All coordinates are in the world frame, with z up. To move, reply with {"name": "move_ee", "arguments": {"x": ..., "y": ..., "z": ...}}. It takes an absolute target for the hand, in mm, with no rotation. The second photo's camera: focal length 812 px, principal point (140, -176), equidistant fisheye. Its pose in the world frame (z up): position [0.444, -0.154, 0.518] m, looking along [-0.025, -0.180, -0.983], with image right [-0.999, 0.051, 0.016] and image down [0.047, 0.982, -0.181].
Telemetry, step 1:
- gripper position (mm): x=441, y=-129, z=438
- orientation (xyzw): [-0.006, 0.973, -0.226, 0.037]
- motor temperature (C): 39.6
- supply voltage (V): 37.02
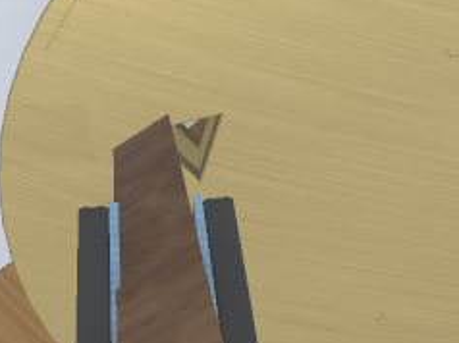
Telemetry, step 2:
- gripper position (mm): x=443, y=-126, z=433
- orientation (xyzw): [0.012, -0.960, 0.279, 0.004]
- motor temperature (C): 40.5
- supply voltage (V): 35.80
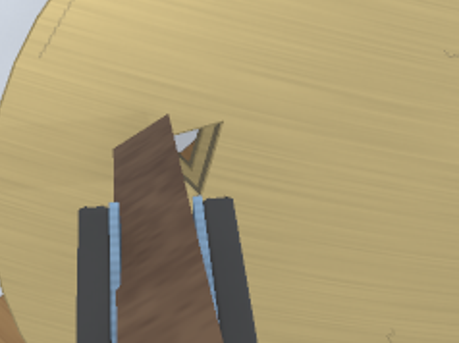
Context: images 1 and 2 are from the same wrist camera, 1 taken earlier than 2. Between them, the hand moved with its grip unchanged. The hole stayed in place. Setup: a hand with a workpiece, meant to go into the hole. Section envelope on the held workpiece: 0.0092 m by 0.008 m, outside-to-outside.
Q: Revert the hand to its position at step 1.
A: {"name": "move_ee", "arguments": {"x": 441, "y": -129, "z": 438}}
